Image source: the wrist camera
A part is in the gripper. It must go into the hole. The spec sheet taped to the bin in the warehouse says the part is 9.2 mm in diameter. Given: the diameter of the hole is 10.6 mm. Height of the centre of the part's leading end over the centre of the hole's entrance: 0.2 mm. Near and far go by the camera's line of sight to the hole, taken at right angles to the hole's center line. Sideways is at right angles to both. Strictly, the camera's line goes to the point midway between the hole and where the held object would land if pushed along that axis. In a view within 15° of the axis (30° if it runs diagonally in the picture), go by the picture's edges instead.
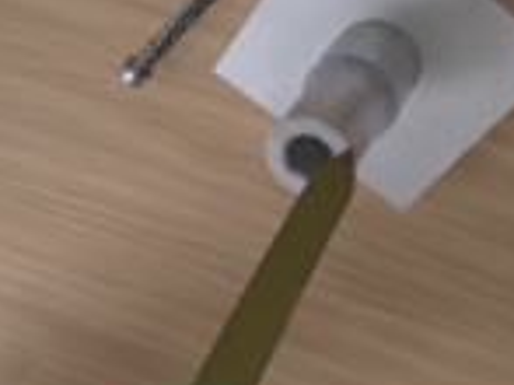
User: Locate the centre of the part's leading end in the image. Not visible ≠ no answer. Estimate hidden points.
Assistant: [353, 147]

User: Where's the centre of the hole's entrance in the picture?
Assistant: [308, 158]

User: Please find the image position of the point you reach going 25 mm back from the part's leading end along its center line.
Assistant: [316, 212]

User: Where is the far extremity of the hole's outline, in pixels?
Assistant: [298, 175]

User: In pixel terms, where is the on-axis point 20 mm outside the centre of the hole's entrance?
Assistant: [274, 208]

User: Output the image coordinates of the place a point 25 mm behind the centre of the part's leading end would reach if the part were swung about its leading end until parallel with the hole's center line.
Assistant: [314, 210]

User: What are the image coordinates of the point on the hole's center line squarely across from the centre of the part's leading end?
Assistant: [308, 159]

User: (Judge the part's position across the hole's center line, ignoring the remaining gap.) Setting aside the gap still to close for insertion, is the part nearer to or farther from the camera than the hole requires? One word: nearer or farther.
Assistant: nearer

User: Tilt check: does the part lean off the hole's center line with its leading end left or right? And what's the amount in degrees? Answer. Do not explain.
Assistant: 1° left

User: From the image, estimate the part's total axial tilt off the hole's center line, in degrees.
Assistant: 1
